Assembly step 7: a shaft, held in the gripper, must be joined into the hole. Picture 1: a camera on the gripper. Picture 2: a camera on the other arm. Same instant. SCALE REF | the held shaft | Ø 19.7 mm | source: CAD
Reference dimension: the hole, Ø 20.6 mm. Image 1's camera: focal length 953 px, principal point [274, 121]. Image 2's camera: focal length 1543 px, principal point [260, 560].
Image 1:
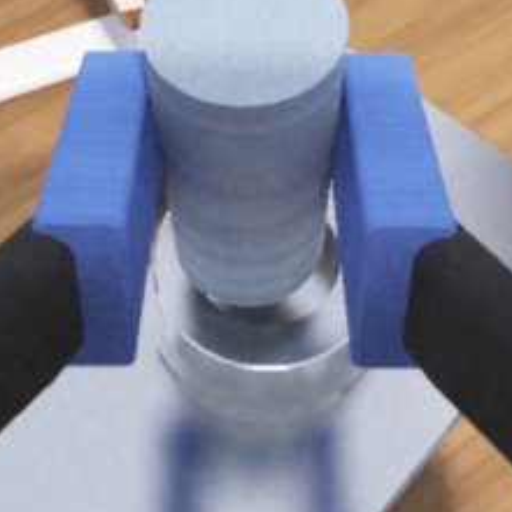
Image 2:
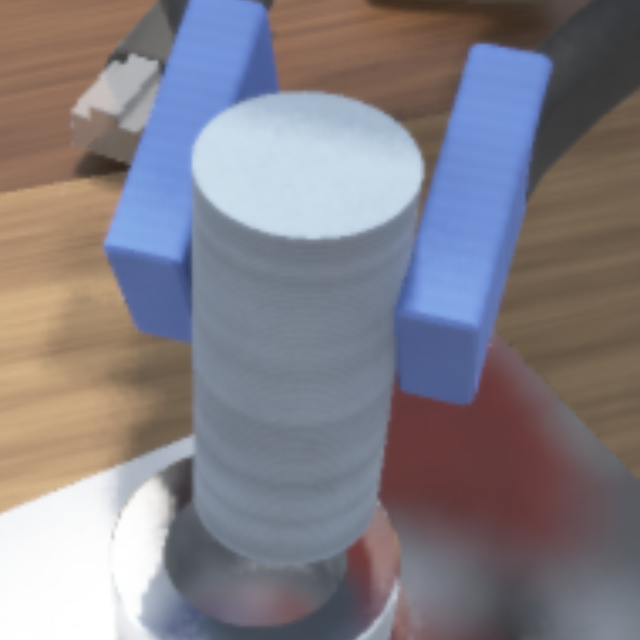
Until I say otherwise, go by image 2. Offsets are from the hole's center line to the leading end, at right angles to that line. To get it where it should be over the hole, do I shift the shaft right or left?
left
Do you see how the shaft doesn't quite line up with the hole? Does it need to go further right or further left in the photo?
It needs to go further left.
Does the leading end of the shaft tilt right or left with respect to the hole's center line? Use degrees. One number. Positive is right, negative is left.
0.0
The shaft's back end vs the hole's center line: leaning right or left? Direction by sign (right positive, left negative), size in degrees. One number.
0.0
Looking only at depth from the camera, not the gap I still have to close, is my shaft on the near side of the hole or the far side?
It's on the far side.
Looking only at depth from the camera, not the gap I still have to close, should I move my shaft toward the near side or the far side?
Toward the near side.
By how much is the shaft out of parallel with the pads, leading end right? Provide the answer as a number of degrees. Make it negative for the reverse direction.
-1.2
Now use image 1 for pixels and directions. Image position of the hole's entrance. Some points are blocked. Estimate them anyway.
[268, 256]
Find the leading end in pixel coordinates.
[249, 236]
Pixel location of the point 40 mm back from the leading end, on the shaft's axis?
[244, 45]
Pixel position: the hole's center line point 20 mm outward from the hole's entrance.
[269, 184]
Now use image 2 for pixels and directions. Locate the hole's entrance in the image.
[255, 551]
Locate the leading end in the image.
[285, 492]
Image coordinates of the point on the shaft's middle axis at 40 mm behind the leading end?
[305, 195]
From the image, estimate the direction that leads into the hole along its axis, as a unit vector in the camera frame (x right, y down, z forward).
[-0.03, 0.61, 0.79]
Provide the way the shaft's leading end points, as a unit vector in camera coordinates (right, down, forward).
[-0.03, 0.61, 0.79]
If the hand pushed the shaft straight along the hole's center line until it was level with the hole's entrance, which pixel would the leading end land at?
[281, 546]
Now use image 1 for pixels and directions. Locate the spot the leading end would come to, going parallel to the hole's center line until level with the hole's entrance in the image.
[250, 267]
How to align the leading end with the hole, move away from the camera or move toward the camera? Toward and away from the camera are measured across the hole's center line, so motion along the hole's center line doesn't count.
Away
